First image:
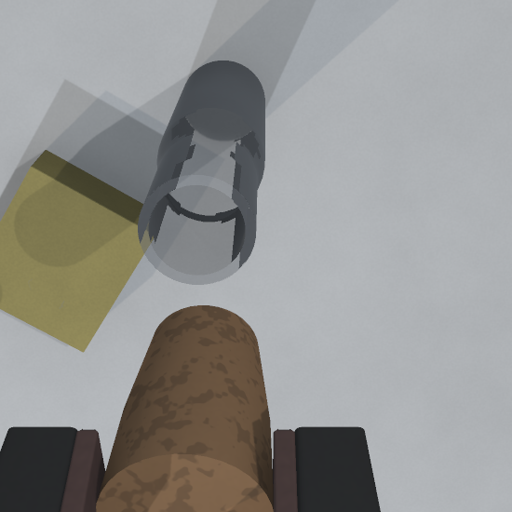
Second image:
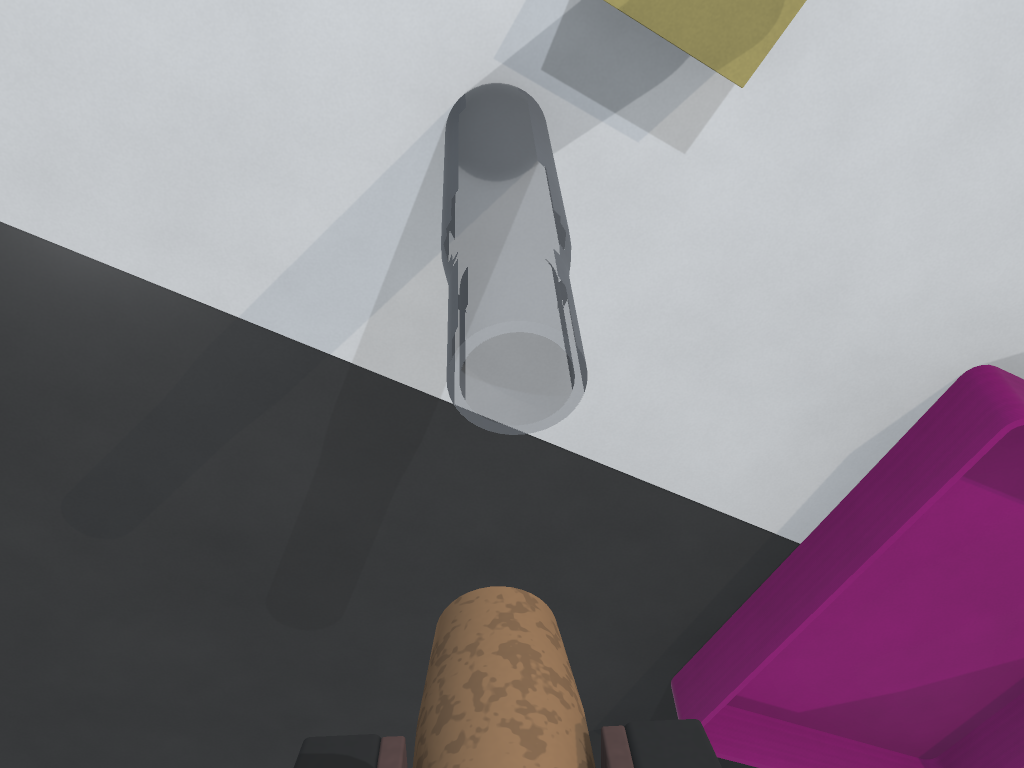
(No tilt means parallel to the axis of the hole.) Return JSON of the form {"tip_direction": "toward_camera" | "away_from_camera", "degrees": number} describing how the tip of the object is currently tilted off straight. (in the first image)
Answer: {"tip_direction": "toward_camera", "degrees": 8}
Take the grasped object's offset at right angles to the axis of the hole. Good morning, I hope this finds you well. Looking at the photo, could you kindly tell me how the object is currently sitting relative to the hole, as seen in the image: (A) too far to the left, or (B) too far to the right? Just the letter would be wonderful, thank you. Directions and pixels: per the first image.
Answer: B
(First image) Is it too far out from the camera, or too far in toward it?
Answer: Too far in toward the camera, 3 mm.
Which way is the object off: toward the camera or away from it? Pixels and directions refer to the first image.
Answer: Toward the camera, 3 mm.
